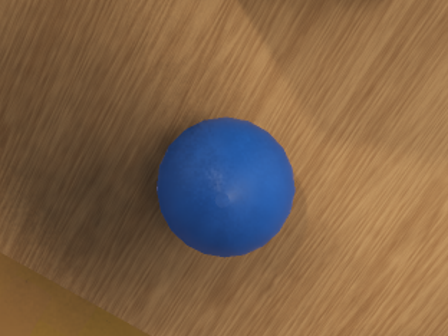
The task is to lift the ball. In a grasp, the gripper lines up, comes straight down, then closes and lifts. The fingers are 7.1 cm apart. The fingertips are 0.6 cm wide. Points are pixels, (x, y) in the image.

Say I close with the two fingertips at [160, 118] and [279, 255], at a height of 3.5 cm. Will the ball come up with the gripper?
Yes.
